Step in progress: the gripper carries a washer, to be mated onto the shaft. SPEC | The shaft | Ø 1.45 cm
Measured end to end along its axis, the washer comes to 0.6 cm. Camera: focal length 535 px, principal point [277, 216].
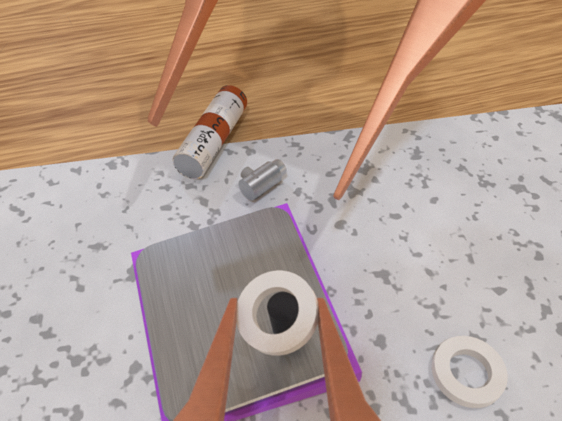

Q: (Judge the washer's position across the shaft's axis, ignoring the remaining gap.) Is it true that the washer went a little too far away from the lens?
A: No

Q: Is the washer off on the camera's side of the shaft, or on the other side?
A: the camera's side

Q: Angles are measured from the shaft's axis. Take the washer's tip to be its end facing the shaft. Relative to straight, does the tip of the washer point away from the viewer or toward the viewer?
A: away

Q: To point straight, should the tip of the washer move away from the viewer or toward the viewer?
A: toward

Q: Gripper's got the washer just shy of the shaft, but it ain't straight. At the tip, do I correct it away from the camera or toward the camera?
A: Toward

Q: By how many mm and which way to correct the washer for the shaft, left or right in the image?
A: 2.5 mm right

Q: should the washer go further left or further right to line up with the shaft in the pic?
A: further right

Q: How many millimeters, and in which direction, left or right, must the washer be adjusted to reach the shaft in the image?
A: 2.5 mm, right

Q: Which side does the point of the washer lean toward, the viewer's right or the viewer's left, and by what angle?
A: The viewer's right, 12°

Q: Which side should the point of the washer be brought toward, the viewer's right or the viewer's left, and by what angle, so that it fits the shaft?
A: The viewer's left, 12°
